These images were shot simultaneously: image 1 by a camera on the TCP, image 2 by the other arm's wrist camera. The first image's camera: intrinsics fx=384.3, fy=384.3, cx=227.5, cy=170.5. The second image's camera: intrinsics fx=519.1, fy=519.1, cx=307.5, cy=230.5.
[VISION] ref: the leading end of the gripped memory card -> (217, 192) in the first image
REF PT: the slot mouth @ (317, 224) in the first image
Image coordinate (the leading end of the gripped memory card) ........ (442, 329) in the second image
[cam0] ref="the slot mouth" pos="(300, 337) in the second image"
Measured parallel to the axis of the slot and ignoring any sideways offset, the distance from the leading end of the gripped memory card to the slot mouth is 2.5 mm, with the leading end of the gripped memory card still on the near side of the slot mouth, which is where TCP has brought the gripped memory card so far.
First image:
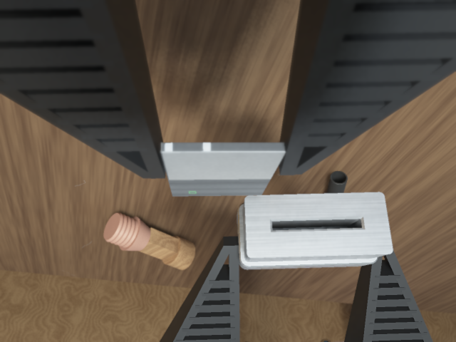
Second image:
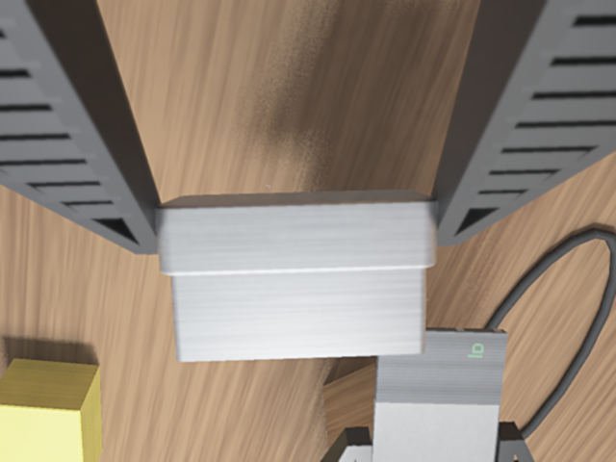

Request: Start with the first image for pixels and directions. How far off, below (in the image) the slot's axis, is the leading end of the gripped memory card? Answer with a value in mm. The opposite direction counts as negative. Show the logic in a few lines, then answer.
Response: Leading end at (217, 192), slot at (317, 224)
Gap along the axis ≈ 2.5 mm
Pushed straight in, it lands at (217, 194)
Its miss has a component of 29.6 px up in the image
Scale that way ≈ 3.59 px/mm
Offset = 29.6 / 3.59 = 8.2 mm
=> -8.2
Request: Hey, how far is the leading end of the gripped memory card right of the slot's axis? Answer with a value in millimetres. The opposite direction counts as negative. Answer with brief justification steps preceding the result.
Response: Leading end at (217, 192), slot at (317, 224)
Gap along the axis ≈ 2.5 mm
Pushed straight in, it lands at (217, 194)
Its miss has a component of 98.9 px left
Scale that way ≈ 3.65 px/mm
Offset = 98.9 / 3.65 = 27.1 mm
=> -27.1
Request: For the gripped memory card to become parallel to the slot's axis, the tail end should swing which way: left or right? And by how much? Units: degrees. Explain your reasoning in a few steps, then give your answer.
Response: Leading end at (217, 192)
30 mm back along its center line: (223, 150)
If it were straight, that would be at (214, 153)
The difference has a component of 9.2 px right
At about 5.08 px/mm, that's 9.2 / 5.08 = 1.8 mm
Its tail end leans asin(1.8 / 30) = 3° that way, so its leading end points left
=> Left, 3°
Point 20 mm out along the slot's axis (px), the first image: (337, 208)
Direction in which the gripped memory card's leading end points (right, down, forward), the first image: [-0.07, 0.32, 0.94]
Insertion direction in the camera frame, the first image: [-0.01, 0.31, 0.95]
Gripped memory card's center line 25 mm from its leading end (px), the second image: (432, 450)
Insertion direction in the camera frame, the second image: [-0.02, -0.99, -0.15]
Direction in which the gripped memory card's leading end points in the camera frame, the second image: [0.04, -0.98, -0.17]
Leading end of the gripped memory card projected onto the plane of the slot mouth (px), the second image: (443, 316)
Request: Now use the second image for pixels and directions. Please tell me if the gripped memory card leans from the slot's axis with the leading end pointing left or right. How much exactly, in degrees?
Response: Right, 4°
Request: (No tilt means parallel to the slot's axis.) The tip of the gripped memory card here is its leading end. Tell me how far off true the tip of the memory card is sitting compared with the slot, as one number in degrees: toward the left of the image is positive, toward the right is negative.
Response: -4°
